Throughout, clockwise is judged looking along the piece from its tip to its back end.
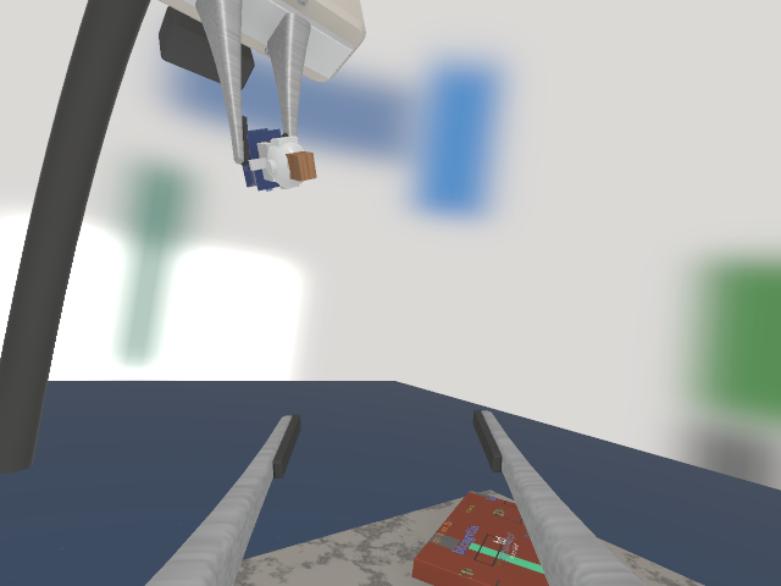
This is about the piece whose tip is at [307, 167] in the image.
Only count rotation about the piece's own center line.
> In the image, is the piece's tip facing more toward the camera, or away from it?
Toward

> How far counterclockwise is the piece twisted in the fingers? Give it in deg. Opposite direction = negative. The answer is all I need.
+27.0

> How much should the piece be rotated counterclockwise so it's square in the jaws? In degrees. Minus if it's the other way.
-27.0
